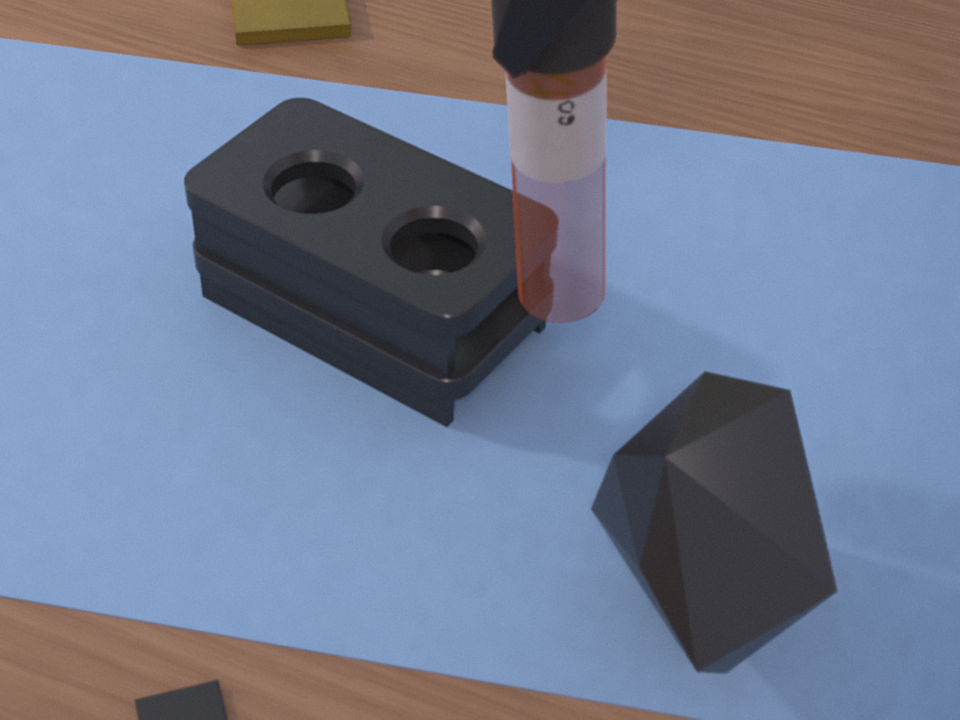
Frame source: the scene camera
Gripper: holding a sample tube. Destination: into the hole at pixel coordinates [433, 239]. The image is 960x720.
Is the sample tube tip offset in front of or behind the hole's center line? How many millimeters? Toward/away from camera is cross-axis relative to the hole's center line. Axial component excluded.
in front, 28 mm
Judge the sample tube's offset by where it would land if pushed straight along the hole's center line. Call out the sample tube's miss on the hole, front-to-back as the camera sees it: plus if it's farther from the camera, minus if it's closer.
-28 mm
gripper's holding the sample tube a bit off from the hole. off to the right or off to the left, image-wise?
to the right
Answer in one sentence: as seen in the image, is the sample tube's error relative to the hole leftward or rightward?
Its error is rightward.
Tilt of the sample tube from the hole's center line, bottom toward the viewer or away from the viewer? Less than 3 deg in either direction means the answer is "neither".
away
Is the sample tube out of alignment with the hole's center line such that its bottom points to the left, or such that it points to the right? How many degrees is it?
right, 4 deg
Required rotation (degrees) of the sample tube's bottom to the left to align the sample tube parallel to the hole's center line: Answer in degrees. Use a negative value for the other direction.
4
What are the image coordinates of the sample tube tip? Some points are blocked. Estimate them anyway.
[562, 293]
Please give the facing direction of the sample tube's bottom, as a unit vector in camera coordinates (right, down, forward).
[0.06, 0.65, 0.75]
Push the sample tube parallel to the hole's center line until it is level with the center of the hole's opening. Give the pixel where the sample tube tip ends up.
[559, 323]
